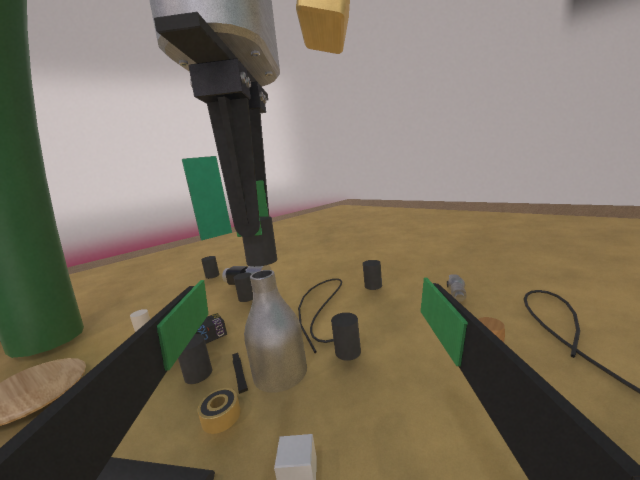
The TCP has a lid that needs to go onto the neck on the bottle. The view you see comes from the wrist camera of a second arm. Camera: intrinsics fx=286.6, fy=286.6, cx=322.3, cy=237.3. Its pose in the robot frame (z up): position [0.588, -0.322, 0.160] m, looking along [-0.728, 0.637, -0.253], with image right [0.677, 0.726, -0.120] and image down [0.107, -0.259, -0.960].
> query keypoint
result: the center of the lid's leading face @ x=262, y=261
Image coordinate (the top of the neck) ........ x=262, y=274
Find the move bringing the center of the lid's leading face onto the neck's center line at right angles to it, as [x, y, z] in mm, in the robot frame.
[-1.1, -1.3, 0.0]
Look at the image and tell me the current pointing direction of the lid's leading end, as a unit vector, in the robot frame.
[0.01, -0.04, -1.00]
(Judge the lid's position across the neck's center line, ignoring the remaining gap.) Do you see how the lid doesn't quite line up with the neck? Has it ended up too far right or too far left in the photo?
It's ended up too far right.
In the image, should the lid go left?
Yes
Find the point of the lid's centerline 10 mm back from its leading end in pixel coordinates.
x=260, y=248
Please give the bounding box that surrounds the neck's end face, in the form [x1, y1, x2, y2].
[249, 269, 274, 279]
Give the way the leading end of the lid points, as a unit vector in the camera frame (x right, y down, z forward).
[0.10, 0.97, 0.21]
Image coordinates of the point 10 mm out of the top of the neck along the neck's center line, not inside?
x=259, y=261
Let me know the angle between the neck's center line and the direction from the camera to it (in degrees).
70
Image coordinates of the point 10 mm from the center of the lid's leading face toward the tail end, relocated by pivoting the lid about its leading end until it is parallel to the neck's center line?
x=259, y=248
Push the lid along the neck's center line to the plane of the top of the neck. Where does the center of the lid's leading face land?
x=264, y=273
